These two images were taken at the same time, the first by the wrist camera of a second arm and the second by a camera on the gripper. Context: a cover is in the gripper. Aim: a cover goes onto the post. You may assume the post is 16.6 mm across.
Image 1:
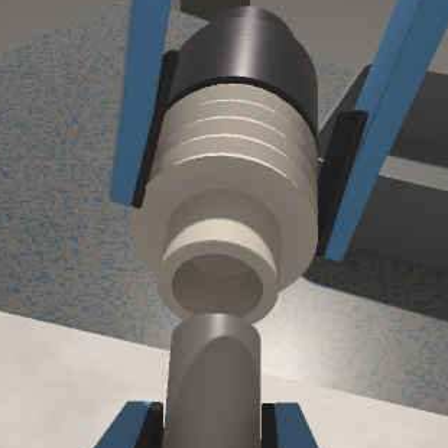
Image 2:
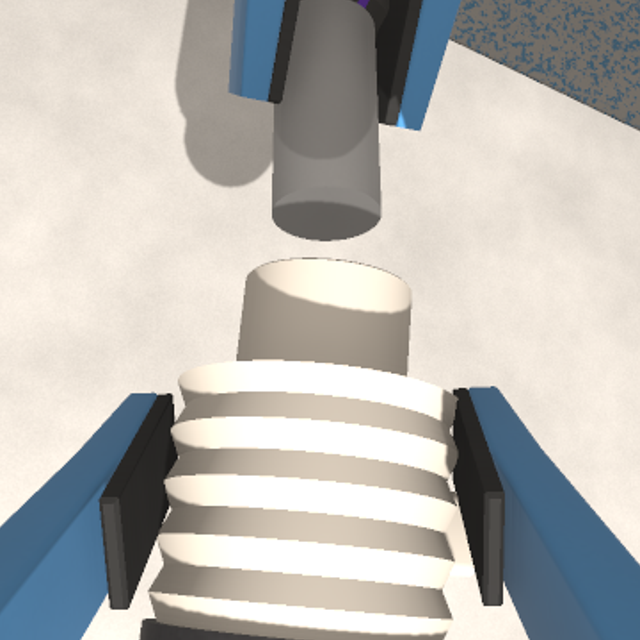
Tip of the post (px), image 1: (215, 340)
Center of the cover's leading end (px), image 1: (217, 289)
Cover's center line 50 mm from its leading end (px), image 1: (235, 146)
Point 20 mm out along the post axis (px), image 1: (219, 259)
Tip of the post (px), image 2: (326, 215)
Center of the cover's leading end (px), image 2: (328, 287)
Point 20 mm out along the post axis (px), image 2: (327, 339)
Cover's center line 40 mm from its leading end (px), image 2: (302, 578)
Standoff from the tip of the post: 12.0 mm
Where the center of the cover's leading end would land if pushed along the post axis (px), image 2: (328, 214)
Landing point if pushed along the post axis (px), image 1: (215, 339)

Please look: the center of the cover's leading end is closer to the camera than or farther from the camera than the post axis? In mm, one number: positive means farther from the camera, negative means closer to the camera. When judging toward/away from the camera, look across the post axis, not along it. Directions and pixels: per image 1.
-0.4

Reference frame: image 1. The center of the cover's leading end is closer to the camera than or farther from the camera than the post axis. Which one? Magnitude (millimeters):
Closer, 0.4 mm

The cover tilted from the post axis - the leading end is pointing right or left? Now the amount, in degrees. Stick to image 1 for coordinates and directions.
Left, 3.5°

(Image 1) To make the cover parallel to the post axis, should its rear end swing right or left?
Left

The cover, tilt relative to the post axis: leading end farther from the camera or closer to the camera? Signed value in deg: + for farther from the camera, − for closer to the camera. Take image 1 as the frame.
-7.2

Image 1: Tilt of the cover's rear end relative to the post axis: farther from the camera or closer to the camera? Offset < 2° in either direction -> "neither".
Farther
